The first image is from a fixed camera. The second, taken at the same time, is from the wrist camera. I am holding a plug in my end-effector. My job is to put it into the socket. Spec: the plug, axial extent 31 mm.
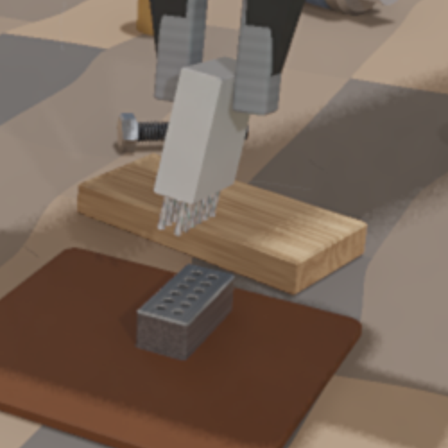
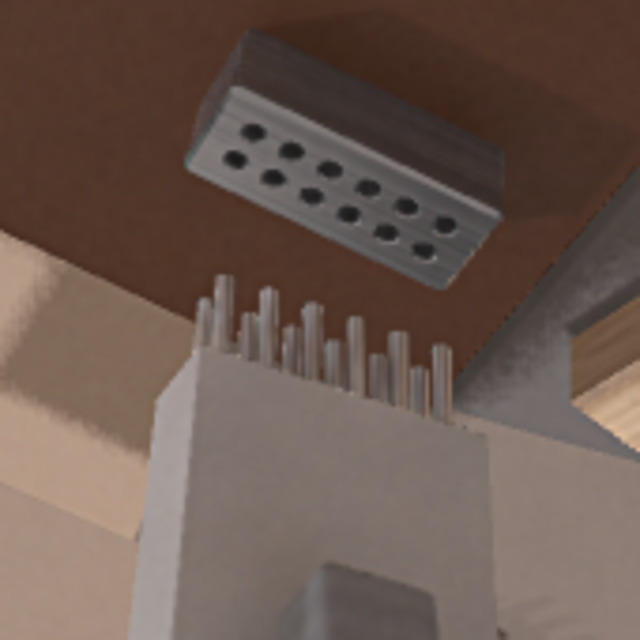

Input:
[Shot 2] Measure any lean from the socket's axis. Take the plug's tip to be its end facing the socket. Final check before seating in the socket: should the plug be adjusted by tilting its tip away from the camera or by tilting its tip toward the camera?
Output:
It should be adjusted by tilting its tip 9.0° away from the camera.

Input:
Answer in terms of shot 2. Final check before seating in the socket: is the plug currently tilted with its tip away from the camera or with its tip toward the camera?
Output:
It is tilted with its tip 9.0° toward the camera.

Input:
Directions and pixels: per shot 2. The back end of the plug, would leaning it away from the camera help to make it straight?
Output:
No

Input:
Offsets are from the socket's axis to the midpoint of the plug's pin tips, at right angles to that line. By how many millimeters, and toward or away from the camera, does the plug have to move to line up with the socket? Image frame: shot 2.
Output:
1 mm away from the camera.

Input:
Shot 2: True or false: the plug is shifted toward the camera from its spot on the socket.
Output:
True

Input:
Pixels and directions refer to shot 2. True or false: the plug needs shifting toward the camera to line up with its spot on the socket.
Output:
False

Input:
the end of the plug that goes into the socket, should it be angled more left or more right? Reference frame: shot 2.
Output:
right
